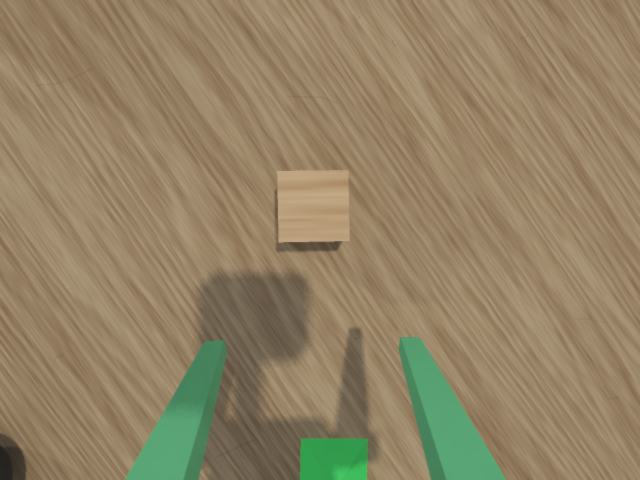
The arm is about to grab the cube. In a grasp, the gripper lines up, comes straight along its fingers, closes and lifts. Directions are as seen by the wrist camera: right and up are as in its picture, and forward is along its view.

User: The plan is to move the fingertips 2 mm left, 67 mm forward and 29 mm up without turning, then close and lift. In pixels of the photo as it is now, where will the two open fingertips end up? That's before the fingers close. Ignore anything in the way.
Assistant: (255, 252) and (367, 250)

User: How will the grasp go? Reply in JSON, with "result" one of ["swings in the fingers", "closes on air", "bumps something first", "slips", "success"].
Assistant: {"result": "closes on air"}
